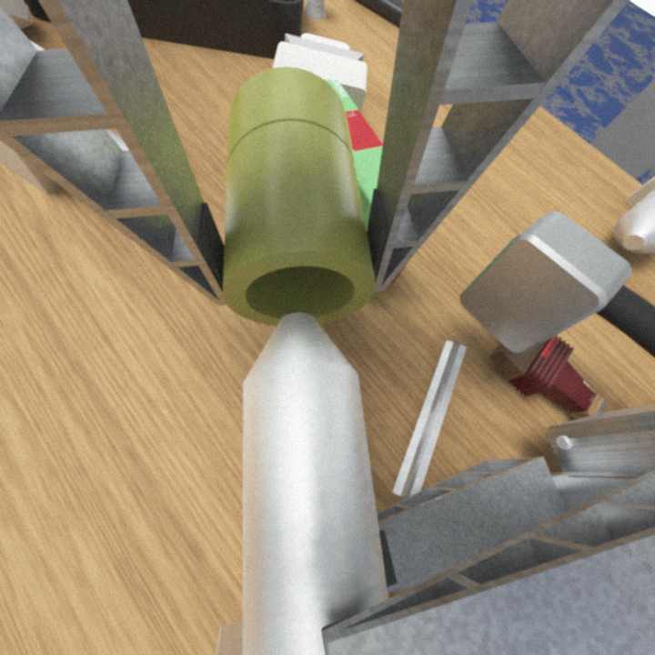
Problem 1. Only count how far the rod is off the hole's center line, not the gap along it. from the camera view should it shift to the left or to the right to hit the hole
to the right
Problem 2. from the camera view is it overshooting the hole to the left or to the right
to the left
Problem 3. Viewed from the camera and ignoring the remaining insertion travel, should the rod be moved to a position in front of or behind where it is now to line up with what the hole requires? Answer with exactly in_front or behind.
in_front
